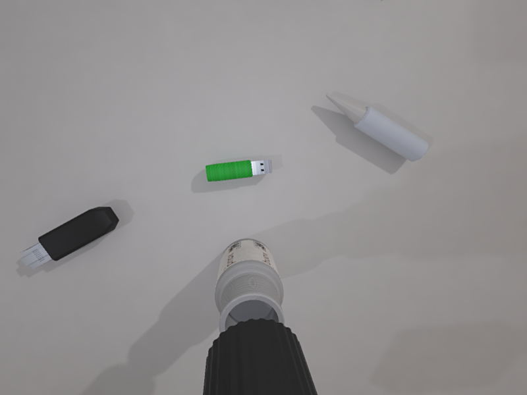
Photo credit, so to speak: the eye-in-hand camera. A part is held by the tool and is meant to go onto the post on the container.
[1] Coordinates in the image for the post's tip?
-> (252, 325)
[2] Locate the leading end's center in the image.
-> (254, 358)
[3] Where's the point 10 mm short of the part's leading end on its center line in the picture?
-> (258, 386)
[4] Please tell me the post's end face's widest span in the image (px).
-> 64 px
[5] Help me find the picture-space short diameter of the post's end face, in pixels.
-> 57 px
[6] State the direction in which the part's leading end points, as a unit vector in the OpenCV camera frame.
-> [-0.14, -0.24, 0.96]
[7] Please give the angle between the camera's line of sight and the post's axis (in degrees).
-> 35°
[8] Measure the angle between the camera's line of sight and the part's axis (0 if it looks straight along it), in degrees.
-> 47°
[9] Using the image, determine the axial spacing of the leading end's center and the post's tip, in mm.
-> 14.6 mm
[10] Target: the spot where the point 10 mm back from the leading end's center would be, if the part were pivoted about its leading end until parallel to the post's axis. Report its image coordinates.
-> (256, 383)
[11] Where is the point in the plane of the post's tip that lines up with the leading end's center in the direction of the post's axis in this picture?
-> (252, 331)
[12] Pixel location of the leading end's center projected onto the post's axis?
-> (254, 351)
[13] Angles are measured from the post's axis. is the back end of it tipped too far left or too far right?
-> right
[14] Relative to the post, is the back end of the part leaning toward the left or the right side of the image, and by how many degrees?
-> Toward the right side, 2 degrees
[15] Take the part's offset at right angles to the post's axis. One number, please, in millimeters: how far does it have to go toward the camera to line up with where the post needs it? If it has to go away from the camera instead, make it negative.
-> +2.9 mm
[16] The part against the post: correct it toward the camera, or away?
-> toward the camera
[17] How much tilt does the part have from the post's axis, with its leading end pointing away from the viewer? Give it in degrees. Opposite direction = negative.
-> -7
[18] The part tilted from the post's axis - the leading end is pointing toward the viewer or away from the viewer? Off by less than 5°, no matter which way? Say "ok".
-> Toward
